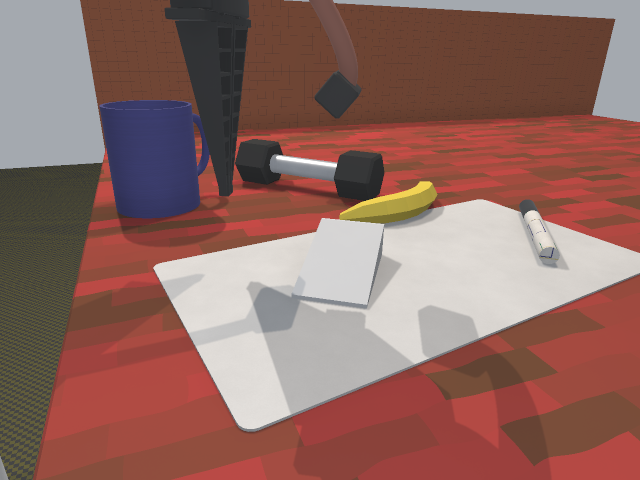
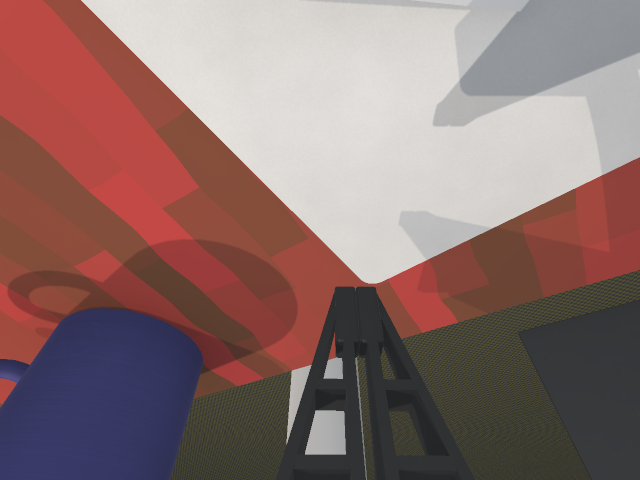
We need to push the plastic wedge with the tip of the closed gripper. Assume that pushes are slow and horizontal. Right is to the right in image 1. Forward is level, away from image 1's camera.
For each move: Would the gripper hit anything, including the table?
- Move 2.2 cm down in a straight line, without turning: No
